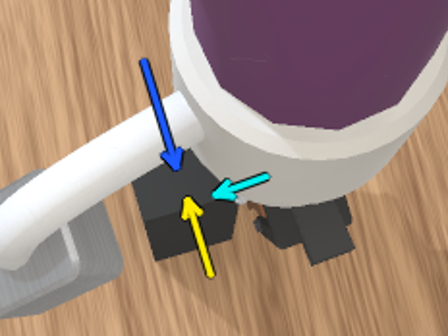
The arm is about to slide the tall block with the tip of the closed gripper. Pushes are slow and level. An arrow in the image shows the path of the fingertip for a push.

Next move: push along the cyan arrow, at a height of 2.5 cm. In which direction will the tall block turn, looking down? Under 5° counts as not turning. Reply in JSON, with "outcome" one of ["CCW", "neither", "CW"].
{"outcome": "neither"}
